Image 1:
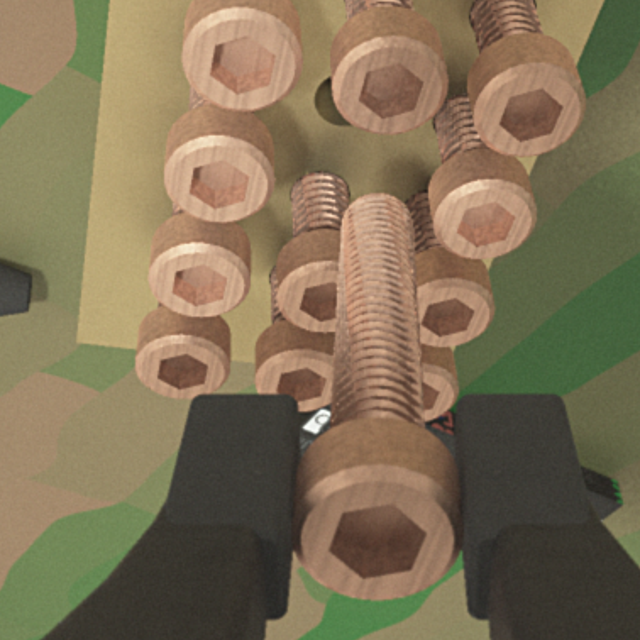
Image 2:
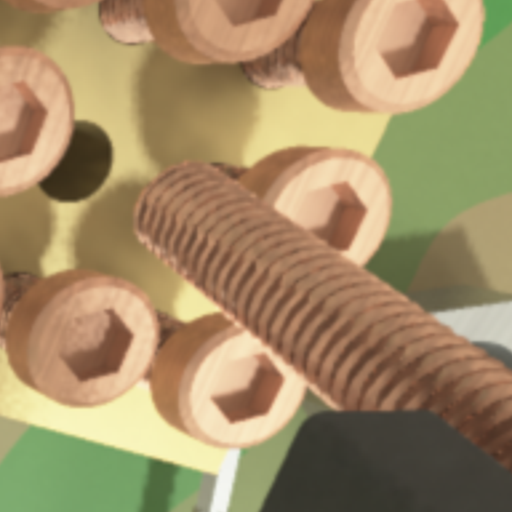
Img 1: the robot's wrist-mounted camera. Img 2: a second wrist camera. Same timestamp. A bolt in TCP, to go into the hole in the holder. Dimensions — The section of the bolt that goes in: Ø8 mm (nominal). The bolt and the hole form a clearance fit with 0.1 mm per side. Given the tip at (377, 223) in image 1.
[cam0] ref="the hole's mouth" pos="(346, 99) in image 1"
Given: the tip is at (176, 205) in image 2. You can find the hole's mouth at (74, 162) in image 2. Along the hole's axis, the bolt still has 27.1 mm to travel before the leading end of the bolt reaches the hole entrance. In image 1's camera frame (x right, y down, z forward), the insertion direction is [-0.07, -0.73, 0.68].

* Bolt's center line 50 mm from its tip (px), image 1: (377, 506)
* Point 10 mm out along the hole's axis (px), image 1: (350, 147)
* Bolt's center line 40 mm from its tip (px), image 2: (492, 448)
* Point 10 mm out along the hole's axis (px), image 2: (116, 166)
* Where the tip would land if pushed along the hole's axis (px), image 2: (51, 185)
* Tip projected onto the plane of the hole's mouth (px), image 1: (361, 83)
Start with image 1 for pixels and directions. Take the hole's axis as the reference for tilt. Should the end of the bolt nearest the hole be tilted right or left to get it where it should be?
left
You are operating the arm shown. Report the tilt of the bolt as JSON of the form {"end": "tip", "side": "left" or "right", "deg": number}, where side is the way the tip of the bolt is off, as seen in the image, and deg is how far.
{"end": "tip", "side": "right", "deg": 3}
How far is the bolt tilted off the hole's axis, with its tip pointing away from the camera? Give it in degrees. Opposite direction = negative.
16
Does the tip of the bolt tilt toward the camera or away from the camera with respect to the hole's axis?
Away
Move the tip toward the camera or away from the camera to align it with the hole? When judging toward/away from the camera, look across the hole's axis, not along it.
Away
